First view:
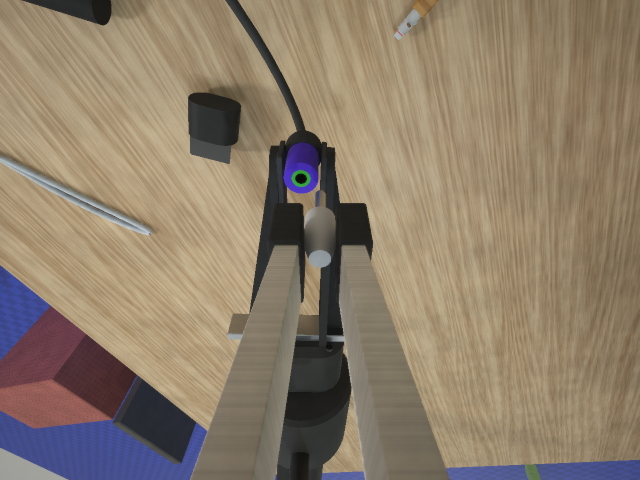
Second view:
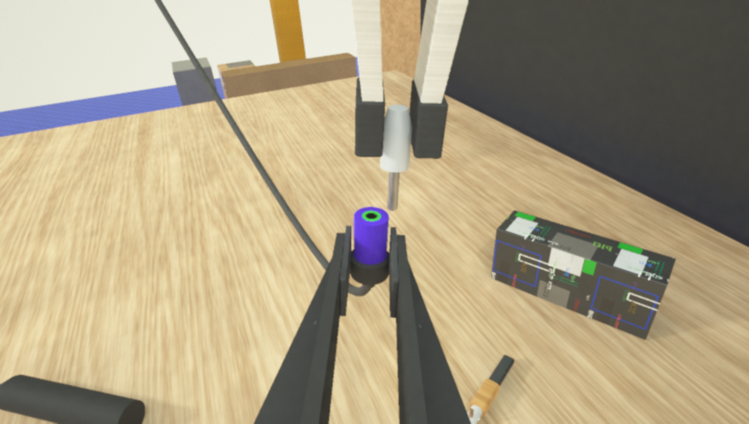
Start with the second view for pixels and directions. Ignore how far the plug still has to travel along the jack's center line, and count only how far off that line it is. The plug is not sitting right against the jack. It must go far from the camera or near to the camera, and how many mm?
Far from the camera, by 3.1 mm.
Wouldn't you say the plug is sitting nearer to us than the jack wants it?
Yes
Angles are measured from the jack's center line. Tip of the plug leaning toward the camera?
Yes
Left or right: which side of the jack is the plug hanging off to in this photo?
right
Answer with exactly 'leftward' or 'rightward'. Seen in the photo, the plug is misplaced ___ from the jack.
rightward
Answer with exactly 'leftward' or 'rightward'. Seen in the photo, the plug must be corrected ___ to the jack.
leftward
